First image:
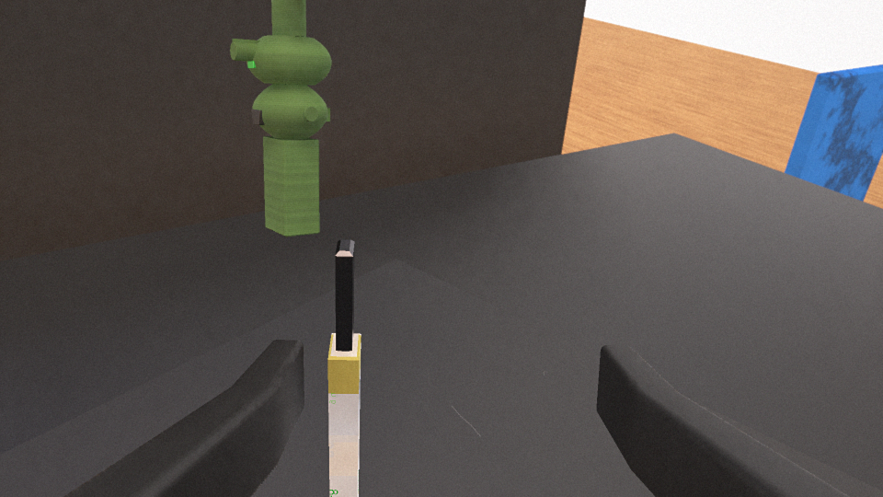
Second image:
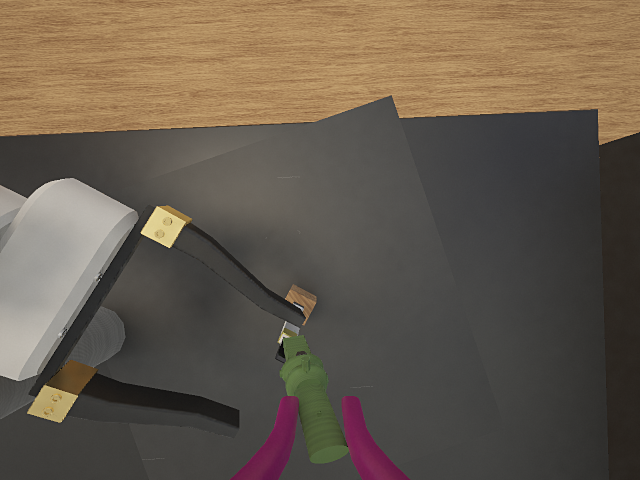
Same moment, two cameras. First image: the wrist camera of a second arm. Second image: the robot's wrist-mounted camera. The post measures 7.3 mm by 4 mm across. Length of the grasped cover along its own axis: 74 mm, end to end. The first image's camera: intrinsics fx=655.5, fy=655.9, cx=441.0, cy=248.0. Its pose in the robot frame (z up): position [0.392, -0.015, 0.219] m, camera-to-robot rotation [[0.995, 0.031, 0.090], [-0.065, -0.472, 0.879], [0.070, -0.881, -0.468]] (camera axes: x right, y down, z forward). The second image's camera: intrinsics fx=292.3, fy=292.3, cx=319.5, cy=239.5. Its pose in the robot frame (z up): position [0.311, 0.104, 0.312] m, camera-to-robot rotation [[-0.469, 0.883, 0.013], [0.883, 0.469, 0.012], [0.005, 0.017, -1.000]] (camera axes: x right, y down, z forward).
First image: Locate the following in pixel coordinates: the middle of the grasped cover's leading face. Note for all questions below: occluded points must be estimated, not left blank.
[292, 230]

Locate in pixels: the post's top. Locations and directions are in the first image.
[345, 245]

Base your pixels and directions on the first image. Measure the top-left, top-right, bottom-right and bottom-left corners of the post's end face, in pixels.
[341, 239], [350, 239], [349, 251], [339, 250]

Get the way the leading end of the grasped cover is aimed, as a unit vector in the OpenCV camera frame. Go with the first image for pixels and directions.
[-0.04, 0.97, 0.23]

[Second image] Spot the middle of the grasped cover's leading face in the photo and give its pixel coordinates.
[294, 343]

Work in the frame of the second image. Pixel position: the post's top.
[281, 359]

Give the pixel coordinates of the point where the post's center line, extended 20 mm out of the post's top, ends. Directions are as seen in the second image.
[276, 376]

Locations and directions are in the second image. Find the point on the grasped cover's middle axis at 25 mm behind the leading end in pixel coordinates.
[301, 367]

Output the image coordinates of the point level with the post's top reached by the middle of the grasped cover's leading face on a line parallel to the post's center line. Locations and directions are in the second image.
[294, 341]

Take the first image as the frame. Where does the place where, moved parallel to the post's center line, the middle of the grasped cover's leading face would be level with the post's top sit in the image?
[292, 240]

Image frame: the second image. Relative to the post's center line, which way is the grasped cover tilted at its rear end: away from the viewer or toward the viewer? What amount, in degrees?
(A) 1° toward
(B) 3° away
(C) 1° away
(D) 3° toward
B

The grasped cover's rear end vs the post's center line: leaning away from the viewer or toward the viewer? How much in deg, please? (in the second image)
3° away

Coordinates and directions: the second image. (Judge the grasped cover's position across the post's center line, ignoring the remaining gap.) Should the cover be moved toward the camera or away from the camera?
away from the camera

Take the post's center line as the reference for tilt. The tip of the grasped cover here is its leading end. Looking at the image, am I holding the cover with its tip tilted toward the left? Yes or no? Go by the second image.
Yes

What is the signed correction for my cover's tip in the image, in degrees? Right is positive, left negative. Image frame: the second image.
14°

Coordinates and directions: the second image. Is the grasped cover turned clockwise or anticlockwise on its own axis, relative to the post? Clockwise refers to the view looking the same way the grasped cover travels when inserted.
Anticlockwise

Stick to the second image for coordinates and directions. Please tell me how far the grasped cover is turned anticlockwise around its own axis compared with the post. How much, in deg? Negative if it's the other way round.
32

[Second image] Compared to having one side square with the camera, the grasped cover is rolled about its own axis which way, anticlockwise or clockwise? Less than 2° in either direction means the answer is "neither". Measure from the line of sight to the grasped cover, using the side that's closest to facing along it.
Clockwise

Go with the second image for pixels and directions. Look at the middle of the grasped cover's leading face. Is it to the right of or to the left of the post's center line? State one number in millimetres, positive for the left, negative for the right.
-4.3

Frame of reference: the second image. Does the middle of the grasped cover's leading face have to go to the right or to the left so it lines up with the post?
Left

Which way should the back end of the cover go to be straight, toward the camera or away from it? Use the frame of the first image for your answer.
Toward the camera, by 15°.
